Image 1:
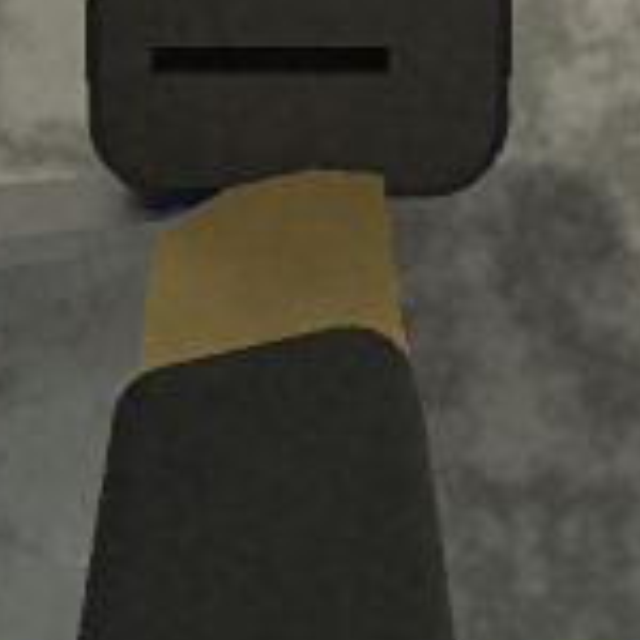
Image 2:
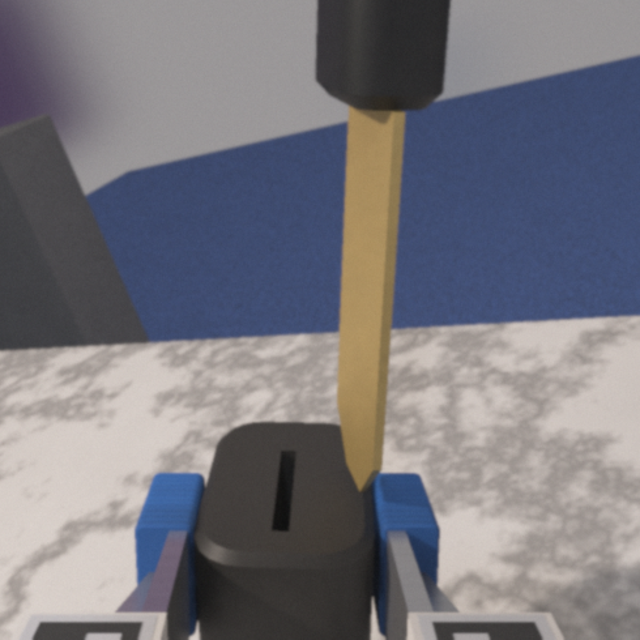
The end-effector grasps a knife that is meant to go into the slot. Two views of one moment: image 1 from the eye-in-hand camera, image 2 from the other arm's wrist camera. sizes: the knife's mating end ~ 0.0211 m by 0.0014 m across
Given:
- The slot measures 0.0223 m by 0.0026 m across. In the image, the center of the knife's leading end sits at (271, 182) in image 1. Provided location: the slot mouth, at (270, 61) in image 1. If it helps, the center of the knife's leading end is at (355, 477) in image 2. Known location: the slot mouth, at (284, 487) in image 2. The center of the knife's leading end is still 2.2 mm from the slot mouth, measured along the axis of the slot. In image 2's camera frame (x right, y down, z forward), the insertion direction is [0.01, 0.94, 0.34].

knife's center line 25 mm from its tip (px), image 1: (270, 269)
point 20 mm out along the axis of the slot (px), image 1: (270, 114)
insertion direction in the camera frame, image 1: [0.02, -0.24, 0.97]
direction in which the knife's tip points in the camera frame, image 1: [0.02, -0.26, 0.96]
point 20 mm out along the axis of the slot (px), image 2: (283, 374)
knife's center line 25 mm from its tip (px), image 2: (362, 331)
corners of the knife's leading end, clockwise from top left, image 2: (346, 463), (351, 463), (364, 491), (359, 491)
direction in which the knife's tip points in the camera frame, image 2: [-0.02, 0.94, 0.34]
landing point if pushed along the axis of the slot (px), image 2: (355, 489)
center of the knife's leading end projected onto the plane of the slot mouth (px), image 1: (271, 175)

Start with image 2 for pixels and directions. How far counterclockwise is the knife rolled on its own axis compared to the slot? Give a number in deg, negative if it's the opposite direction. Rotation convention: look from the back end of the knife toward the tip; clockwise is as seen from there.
14

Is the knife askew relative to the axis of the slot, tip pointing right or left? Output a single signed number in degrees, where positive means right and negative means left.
-1

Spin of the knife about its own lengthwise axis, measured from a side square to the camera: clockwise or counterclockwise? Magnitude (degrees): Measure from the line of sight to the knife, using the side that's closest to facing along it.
17° counterclockwise

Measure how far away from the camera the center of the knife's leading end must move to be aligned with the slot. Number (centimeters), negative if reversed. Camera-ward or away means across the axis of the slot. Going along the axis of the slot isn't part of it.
0.0

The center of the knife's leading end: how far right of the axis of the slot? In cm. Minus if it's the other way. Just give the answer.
1.1

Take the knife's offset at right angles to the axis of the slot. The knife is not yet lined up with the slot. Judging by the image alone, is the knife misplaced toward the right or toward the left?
Toward the right

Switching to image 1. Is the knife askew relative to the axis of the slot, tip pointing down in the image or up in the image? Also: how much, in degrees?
1° up
